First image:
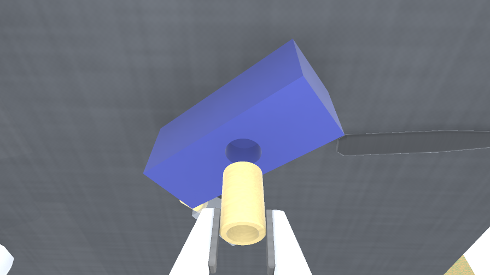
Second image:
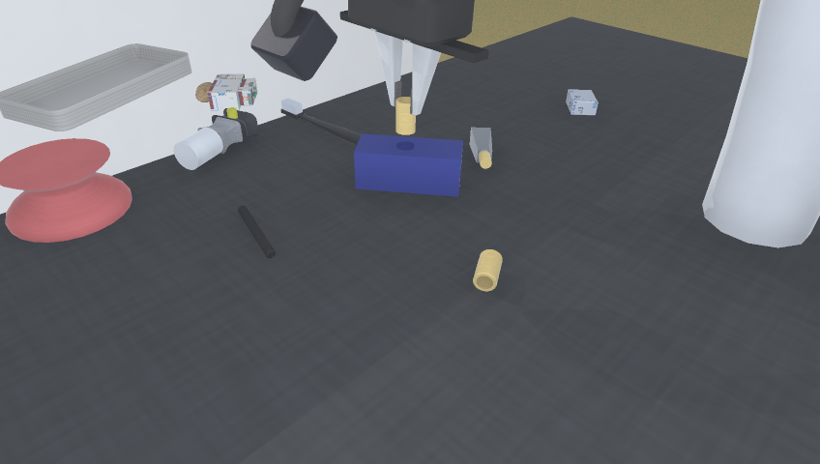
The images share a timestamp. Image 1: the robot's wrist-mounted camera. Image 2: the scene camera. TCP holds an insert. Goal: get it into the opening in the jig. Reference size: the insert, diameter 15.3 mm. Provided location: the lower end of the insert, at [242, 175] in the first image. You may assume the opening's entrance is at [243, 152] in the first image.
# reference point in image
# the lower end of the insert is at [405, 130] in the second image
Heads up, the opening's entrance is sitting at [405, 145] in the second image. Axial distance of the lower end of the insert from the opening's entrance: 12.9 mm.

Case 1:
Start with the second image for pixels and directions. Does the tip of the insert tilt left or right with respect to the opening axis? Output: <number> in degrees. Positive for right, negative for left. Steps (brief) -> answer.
Tip at [405, 130]
20 mm back along its center line: [405, 106]
If it were straight, that would be at [405, 106]
The difference has a component of 0.0 px left
At about 1.31 px/mm, that's 0.0 / 1.31 = 0.0 mm
Its tail end leans asin(0.0 / 20) = 0° that way
Answer: 0
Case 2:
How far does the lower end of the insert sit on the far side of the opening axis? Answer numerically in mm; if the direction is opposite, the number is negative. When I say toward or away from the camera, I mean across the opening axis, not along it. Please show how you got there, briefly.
The second image: tip at [405, 130], opening at [405, 145]
The first image: tip at [242, 175], opening at [243, 152]
Let g be the gap along the axis, d the offset away from the second image's camera, and s the offset to the right in the second image
s ≈ 0.0 mm
In the second image it looks 11.5 mm out along the axis: 0.89 g + 0.46 d = 11.5
In the first image it looks 0.1 mm across the axis (right is positive): 0.71 d - 0.7 s = 0.1
Solving: g = 12.8 mm, d = 0.1 mm
Answer: 0.1
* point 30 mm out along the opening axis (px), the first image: [241, 211]
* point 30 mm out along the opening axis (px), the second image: [405, 110]
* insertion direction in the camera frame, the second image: [-0.02, 0.81, 0.59]
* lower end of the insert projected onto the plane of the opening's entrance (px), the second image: [405, 145]
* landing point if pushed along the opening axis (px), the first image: [243, 152]
